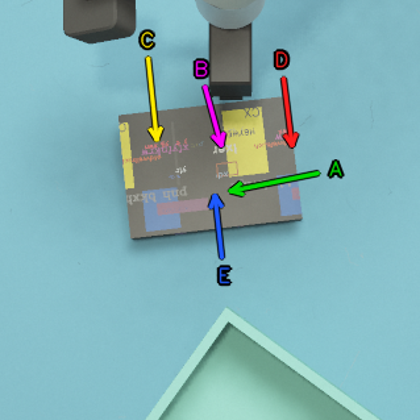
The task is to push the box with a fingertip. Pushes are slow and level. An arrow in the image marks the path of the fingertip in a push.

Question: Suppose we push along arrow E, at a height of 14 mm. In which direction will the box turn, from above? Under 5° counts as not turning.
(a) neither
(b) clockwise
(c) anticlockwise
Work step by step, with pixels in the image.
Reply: The push goes from (221, 257) to (214, 196).
In the image, it goes mostly up.
The center of mass is at (210, 168).
The push's line passes through the center of mass.
Pushing up, through the center of mass, slides it with almost no turn.
Answer: a
